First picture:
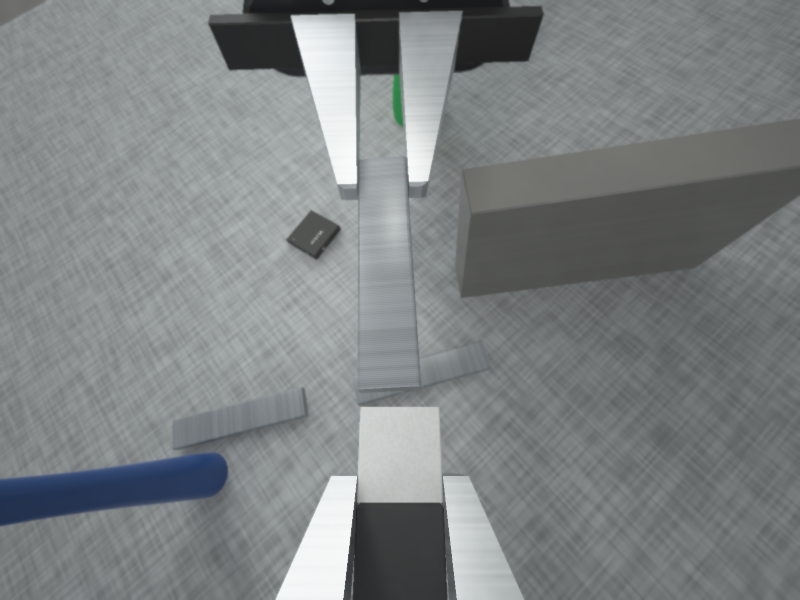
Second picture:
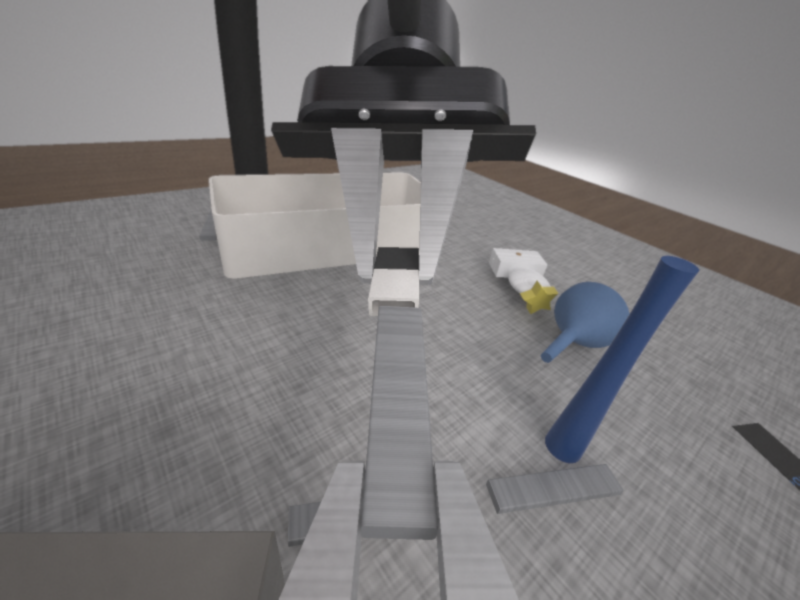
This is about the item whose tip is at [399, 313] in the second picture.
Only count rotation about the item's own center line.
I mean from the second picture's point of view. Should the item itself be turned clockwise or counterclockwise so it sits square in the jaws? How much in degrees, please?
Counterclockwise, 4°
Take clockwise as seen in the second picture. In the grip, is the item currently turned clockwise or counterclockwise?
Clockwise
